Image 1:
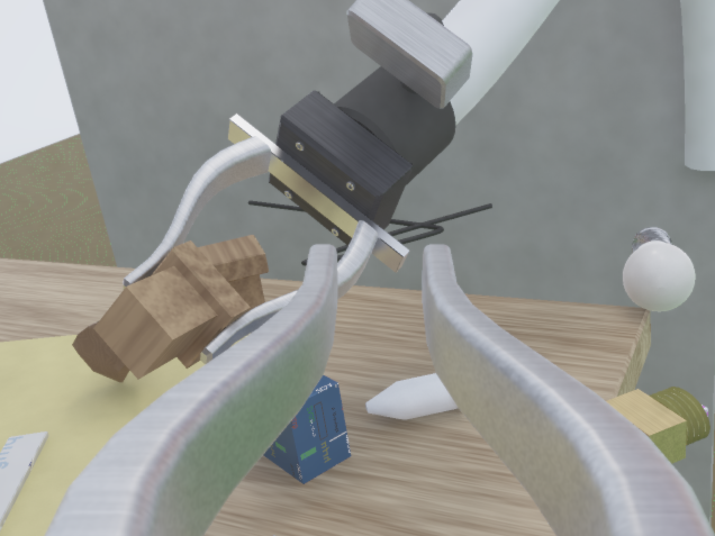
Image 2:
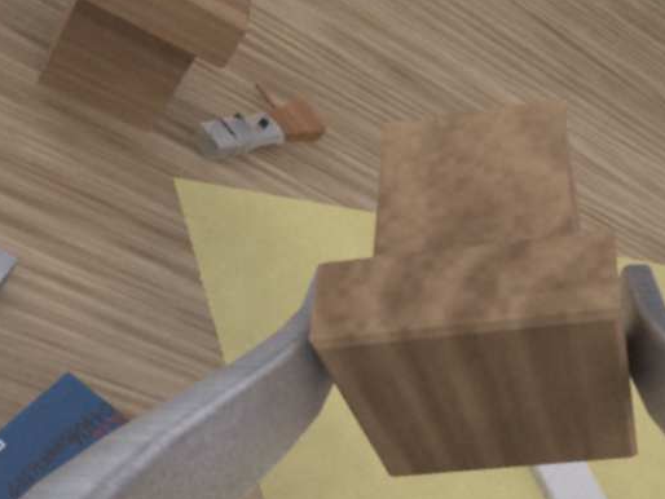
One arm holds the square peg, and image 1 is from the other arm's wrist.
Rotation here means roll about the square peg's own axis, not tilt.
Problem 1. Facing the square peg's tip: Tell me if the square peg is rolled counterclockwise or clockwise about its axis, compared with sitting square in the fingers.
Clockwise

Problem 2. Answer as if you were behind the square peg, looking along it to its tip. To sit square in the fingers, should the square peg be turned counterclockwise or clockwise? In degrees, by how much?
Clockwise, 10 deg

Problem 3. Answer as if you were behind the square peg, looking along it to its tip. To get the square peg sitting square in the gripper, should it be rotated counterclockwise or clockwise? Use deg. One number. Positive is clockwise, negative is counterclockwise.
+10
